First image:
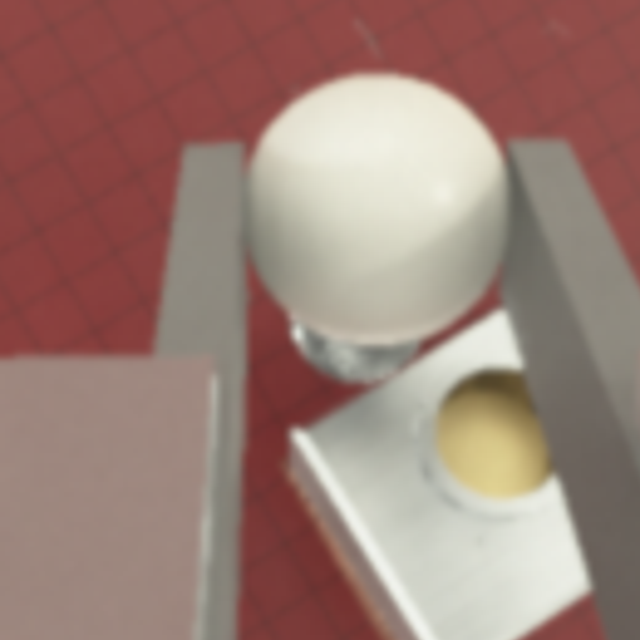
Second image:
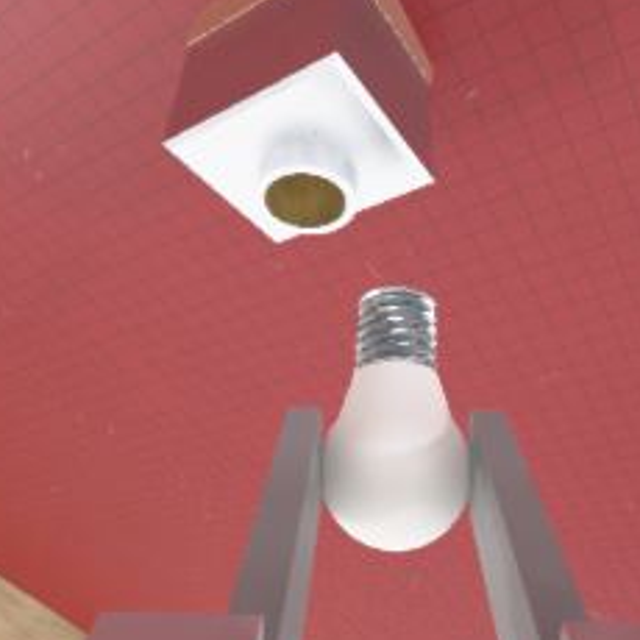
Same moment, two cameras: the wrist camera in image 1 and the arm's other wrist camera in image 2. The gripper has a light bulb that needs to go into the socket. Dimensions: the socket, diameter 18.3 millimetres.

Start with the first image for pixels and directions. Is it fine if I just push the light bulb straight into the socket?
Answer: Not yet. Swing the light bulb's tail end 5.7° toward the bottom of the picture, pivoting on its leading end. Move the light bulb 0.020 m to the right and 0.011 m toward the bottom of the picture. Then slide it straight in.
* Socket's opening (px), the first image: (501, 431)
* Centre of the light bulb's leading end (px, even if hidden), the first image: (357, 321)
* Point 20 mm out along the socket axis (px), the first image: (522, 403)
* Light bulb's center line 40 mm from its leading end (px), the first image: (379, 191)
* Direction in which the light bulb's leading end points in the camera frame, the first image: [-0.02, 0.41, 0.91]
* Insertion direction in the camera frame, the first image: [-0.01, 0.32, 0.95]
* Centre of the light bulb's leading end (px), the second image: (396, 302)
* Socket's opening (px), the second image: (305, 202)
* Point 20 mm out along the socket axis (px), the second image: (298, 277)
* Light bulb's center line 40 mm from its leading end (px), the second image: (394, 494)
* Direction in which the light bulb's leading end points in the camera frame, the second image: [0.04, -0.87, 0.48]
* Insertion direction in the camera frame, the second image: [0.02, -0.82, 0.57]
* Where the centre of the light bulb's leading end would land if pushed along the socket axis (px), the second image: (395, 234)
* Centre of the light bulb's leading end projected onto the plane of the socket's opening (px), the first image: (351, 354)
